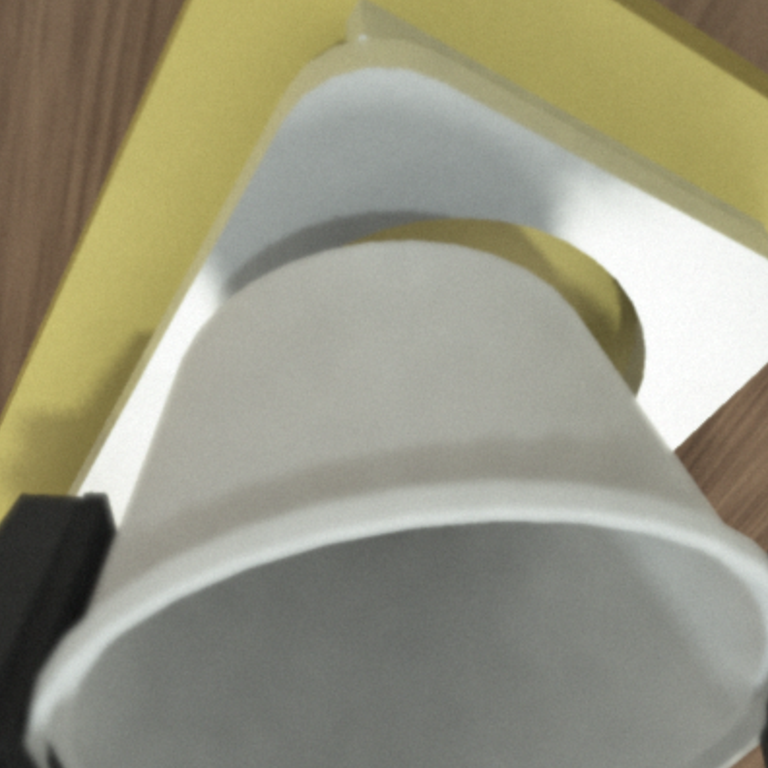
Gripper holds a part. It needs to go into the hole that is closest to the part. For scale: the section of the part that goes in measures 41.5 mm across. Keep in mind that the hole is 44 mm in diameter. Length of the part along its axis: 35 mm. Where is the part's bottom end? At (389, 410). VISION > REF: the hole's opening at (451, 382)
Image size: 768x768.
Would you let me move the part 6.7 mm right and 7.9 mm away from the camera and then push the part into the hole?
Not yet. Tilt the part's rear end 4° left and 2° towards the camera, pivoting on its leading end. Then make that move, and guide it straight in.
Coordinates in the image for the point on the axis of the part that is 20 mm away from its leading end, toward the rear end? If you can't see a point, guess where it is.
(413, 580)
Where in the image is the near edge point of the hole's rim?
(444, 218)
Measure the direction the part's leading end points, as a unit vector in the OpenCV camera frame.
[-0.15, -0.72, 0.68]
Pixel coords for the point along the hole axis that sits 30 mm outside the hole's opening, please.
(474, 607)
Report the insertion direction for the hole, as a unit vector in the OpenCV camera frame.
[-0.08, -0.70, 0.71]
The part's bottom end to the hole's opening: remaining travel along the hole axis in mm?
11.7 mm
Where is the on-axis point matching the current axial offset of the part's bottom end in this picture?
(459, 459)
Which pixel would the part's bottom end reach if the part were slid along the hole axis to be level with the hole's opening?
(386, 332)
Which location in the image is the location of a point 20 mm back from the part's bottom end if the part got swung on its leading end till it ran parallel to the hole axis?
(395, 577)
